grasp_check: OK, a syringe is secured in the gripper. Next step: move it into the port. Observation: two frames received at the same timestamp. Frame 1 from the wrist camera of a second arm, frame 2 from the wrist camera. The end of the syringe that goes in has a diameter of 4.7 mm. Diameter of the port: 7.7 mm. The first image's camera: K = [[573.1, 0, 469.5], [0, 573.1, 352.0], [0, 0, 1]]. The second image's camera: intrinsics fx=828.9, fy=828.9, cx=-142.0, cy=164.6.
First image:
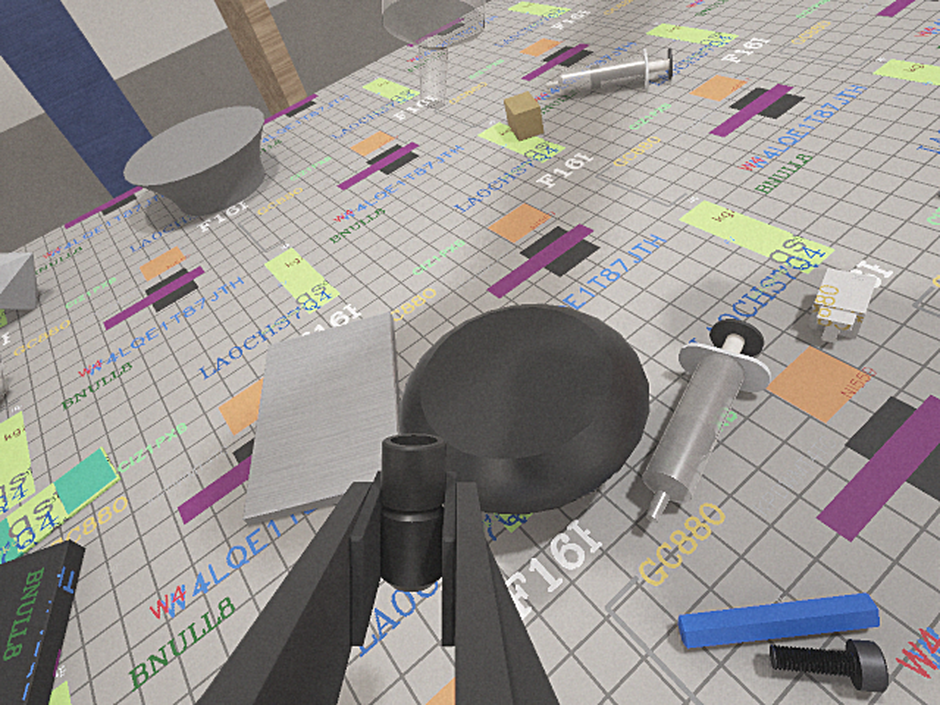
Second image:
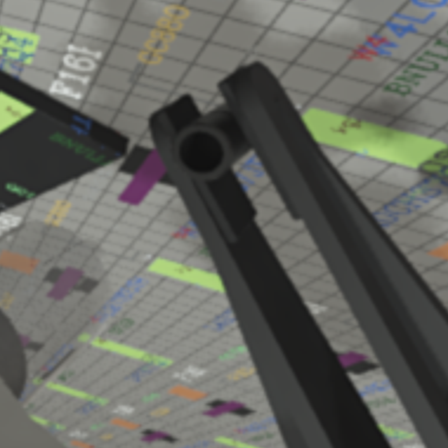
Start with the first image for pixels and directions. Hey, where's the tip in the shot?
[432, 104]

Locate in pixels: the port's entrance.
[414, 440]

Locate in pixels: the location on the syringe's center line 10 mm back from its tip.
[433, 37]

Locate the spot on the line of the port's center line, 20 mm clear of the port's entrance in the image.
[416, 318]

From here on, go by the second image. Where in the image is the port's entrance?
[200, 152]

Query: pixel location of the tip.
[90, 253]

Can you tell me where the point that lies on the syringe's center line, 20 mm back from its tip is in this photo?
[13, 311]

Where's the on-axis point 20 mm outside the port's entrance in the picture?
[161, 181]

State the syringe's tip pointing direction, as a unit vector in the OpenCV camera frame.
[0.63, -0.24, 0.74]

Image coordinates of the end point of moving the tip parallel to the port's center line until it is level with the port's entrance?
[216, 155]

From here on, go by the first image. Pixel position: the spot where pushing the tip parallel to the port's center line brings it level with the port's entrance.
[427, 442]

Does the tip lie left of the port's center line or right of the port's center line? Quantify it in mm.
right, 2.1 mm

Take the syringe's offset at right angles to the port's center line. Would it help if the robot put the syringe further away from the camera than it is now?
Yes

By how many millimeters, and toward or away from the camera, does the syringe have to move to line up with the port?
1.6 mm away from the camera.
